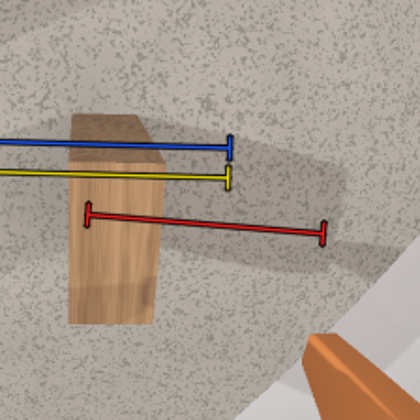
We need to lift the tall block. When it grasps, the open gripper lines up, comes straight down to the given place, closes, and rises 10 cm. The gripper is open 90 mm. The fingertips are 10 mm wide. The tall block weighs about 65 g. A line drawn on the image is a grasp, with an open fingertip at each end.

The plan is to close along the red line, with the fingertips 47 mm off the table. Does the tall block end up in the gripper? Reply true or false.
false
